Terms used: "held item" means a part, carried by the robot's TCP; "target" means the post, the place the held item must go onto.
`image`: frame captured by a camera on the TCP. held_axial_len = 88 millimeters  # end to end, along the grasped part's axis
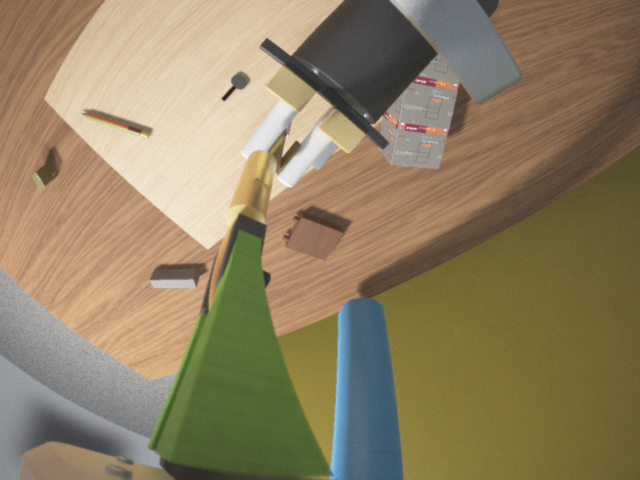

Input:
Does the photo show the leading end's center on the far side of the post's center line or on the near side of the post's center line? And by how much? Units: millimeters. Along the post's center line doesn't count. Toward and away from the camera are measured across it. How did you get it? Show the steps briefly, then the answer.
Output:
Leading end at (261, 163), post at (270, 177)
Gap along the axis ≈ 2.4 mm
Pushed straight on, it lands at (262, 160)
Its miss has a component of 13.9 px to the near side
Scale that way ≈ 1.63 px/mm
Offset = 13.9 / 1.63 = 8.5 mm
Answer: near side, 8.5 mm
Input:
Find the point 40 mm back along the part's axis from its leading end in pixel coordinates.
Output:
(247, 211)
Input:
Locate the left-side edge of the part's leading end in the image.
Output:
(246, 159)
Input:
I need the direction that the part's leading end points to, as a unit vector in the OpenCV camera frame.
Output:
[-0.02, -0.68, 0.73]
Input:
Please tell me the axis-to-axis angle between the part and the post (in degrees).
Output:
2 deg
